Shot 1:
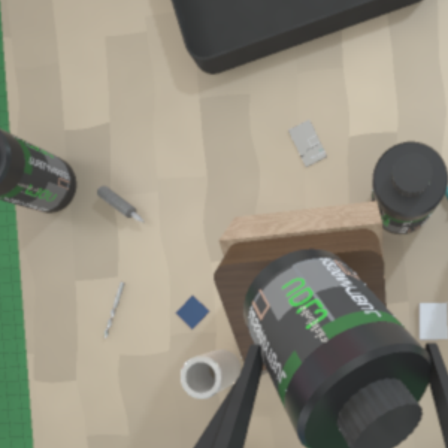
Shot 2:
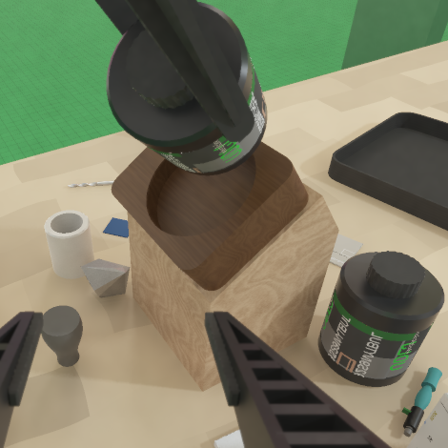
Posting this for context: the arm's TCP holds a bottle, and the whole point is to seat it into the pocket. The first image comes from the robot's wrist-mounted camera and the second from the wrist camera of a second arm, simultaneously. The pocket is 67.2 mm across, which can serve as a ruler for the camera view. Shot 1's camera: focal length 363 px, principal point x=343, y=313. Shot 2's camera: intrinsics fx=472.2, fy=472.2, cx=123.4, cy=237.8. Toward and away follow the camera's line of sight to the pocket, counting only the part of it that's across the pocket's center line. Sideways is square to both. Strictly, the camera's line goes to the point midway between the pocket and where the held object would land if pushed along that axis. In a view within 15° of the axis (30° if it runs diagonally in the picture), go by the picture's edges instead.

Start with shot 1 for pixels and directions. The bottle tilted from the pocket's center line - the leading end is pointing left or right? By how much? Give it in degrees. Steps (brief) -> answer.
Leading end at x=299, y=298
50 mm back along its center line: x=345, y=366
If it were straight, that would be at x=287, y=367
The difference has a component of 57.6 px right
At about 2.5 px/mm, that's 57.6 / 2.5 = 23.0 mm
Its tail end leans asin(23.0 / 50) = 27° that way, so its leading end points left
Final answer: Left, 27°
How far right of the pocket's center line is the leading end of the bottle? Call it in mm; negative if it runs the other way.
-10.7
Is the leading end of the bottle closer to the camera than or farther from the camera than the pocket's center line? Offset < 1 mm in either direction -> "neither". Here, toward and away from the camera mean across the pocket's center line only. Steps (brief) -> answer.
Shot 1: leading end at x=299, y=298, pocket at x=317, y=315
Shot 2: leading end at x=211, y=122, pocket at x=197, y=182
Let g be the gap along the axis, d the offset away from shot 1's camera, and s the offset to the right in shot 1
s ≈ -10.7 mm
In shot 1 it looks -7.4 mm out along the axis: 0.58 g + 0.82 d + 0.03 s = -7.4
In shot 2 it looks 25.5 mm across the axis (right is positive): -0.99 d - 0.14 s = 25.5
Solving: g = 22.1 mm, d = -24.2 mm
Final answer: Closer
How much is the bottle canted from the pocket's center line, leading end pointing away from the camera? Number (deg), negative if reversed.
-2
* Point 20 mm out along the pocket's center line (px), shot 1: x=315, y=336
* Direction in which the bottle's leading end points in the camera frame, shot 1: [-0.46, -0.59, 0.67]
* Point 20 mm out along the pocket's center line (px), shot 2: x=181, y=163
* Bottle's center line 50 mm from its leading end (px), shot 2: x=186, y=90
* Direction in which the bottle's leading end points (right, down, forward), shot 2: [0.39, 0.04, 0.92]
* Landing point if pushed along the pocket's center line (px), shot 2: x=227, y=146
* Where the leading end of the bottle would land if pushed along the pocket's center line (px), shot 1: x=303, y=277
